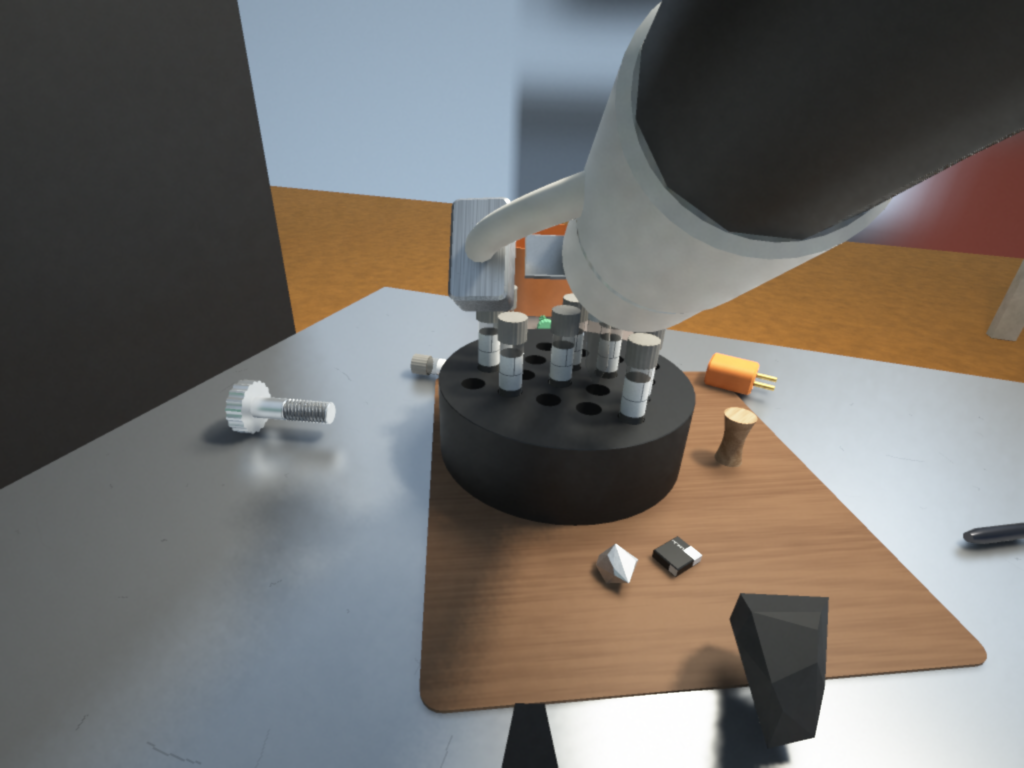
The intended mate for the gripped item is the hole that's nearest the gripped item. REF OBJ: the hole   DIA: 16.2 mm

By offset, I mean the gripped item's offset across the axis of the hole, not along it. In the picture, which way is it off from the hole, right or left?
left
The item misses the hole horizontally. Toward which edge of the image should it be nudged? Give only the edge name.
right
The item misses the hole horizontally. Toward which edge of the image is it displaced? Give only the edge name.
left
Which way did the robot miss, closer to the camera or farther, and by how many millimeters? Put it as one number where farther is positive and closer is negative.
+6.8 mm
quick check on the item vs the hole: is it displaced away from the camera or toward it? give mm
away from the camera, 6.8 mm
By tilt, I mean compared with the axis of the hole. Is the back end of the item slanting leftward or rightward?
It slants leftward.
